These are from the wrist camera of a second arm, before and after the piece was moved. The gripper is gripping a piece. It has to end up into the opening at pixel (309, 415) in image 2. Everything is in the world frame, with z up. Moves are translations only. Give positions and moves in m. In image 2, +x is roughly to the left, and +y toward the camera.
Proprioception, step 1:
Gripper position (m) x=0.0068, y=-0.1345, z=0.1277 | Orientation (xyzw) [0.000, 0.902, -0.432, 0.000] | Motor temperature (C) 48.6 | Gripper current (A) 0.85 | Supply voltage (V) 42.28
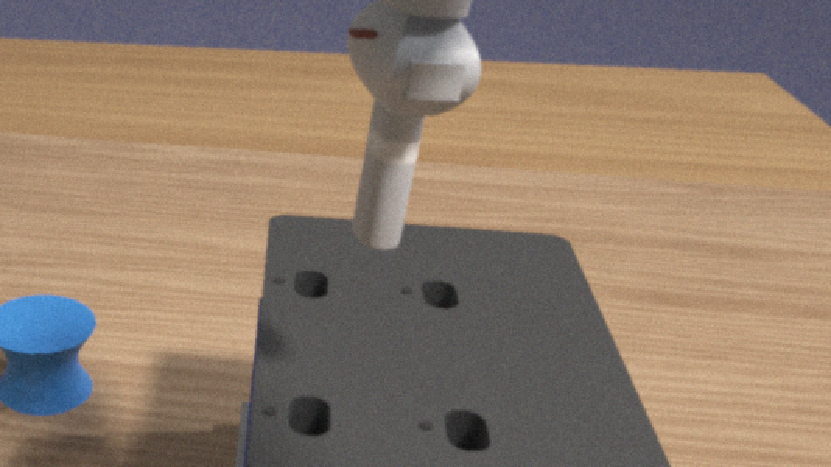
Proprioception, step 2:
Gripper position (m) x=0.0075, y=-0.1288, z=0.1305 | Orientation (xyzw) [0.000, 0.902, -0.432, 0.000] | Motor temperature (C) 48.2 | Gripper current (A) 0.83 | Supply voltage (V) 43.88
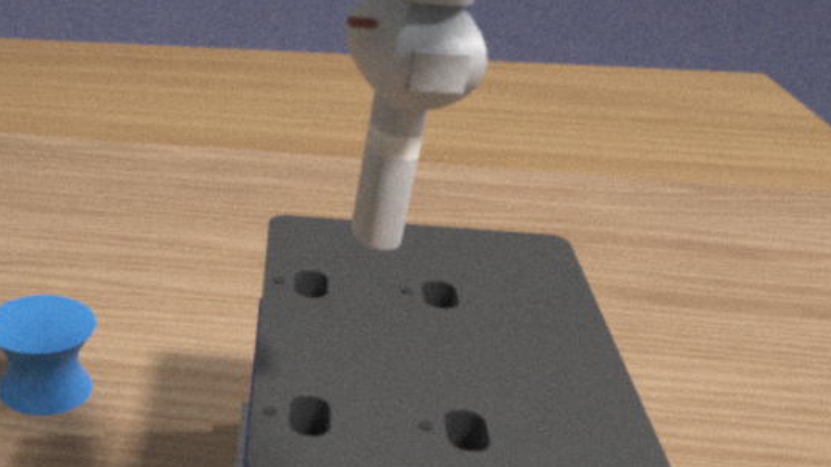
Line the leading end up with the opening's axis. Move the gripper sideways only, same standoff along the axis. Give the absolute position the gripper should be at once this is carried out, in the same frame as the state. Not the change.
x=0.0127, y=-0.1288, z=0.1305
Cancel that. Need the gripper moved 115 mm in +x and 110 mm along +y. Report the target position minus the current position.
x=0.1150, y=0.1100, z=0.0000
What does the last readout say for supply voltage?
43.88 V
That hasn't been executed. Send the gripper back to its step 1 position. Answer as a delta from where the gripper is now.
x=-0.0007, y=-0.0057, z=-0.0028
